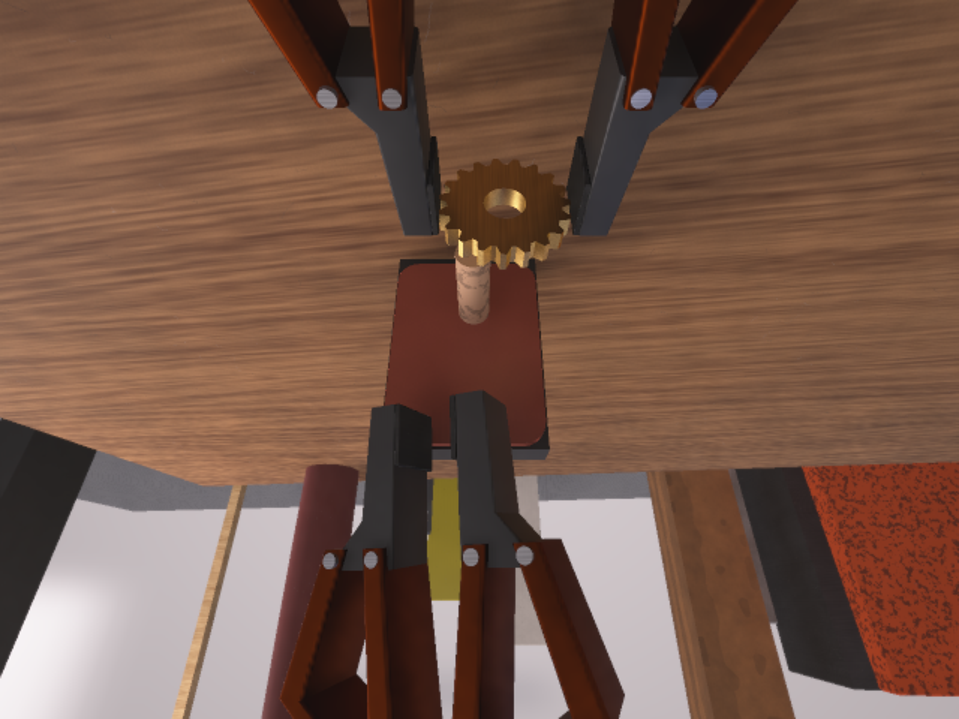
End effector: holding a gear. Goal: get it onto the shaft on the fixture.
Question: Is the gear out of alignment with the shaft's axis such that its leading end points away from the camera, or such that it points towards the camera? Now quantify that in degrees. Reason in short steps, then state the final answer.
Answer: If it were straight, the gear would be seen about 46° from end-on
It's seen about 46° from end-on
Its tail end leans 46 - 46 = 0°
So: 0°
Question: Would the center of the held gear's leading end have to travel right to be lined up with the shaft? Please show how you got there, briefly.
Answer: Leading end at [503, 219], shaft at [472, 253]
Gap along the axis ≈ 17.0 mm
Pushed straight on, it lands at [501, 253]
Its miss has a component of 28.6 px right
Scale that way ≈ 2.62 px/mm
Offset = 28.6 / 2.62 = 10.9 mm
So: No
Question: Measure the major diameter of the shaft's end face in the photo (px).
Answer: 36
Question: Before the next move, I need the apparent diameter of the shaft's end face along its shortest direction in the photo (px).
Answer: 27
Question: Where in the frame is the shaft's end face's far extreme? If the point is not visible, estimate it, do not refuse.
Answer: [473, 240]
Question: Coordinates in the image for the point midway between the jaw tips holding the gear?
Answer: [504, 211]
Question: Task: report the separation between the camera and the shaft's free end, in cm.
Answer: 17.4 cm
